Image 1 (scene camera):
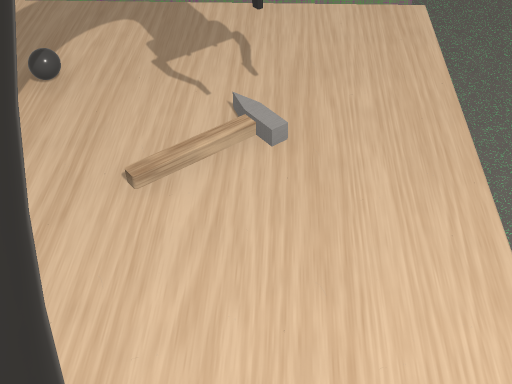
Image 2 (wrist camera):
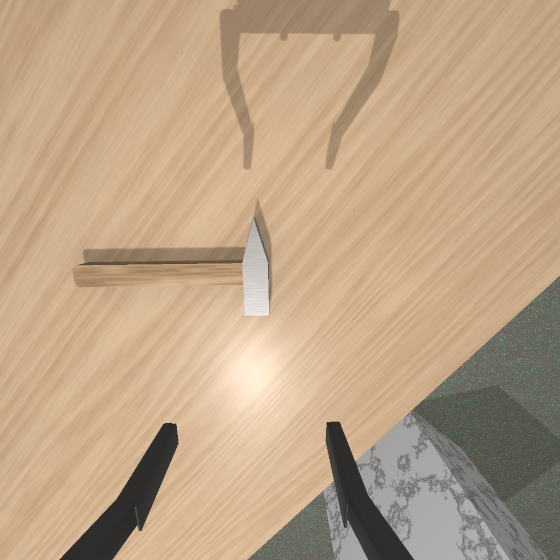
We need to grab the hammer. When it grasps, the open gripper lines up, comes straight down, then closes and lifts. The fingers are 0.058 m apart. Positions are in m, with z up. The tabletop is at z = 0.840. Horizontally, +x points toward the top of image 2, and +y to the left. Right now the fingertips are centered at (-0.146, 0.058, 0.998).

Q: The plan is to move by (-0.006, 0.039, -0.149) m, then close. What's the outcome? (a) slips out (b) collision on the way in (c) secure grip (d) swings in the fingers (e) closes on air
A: b

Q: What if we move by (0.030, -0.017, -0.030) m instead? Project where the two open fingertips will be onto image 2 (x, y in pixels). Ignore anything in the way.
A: (231, 328) and (353, 328)

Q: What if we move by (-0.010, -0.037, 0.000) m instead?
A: (272, 453) and (415, 452)
